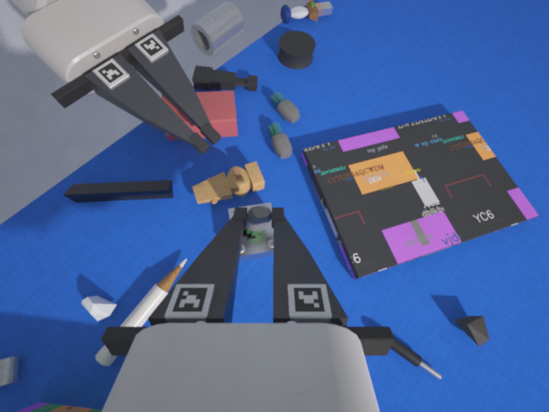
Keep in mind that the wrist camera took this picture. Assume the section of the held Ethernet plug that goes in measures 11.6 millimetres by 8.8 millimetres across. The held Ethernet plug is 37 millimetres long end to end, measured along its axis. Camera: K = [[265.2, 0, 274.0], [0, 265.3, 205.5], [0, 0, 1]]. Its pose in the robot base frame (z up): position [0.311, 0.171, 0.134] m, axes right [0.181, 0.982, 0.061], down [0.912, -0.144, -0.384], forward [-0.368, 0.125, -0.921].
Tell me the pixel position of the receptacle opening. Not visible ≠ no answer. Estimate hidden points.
[249, 230]
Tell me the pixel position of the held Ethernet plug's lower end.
[253, 229]
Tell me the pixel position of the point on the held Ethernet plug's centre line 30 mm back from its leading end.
[259, 215]
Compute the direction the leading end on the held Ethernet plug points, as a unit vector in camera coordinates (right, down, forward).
[-0.21, 0.40, 0.89]
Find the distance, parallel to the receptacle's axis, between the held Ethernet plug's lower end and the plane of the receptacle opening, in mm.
Can't tell exactly at this size: probably 0 to 9 mm. A closer look would settle it.
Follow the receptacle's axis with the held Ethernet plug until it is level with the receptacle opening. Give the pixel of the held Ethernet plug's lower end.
[253, 230]
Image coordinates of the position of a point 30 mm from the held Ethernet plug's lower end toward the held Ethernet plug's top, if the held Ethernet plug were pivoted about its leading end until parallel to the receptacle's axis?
[253, 215]
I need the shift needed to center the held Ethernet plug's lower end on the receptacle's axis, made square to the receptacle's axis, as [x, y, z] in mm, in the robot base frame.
[0.1, -3.1, 0.0]
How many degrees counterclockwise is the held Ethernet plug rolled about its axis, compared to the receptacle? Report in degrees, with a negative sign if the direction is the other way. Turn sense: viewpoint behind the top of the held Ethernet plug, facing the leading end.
0
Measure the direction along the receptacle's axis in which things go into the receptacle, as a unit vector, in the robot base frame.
[0.00, 0.00, -1.00]
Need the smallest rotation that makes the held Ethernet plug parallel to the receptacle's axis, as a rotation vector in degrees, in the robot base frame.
[9, 0, 0]
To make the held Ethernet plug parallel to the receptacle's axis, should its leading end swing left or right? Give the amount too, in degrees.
Right, 9°
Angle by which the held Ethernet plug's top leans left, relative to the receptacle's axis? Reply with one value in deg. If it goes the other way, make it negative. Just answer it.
-9
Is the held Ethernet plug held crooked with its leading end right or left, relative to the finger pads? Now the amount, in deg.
Left, 12°
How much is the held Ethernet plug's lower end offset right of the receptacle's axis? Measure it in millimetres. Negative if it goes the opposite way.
3.1
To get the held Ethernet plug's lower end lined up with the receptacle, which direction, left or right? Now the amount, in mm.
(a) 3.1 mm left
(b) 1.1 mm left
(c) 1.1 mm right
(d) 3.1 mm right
a
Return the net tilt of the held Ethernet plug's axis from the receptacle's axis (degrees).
9°
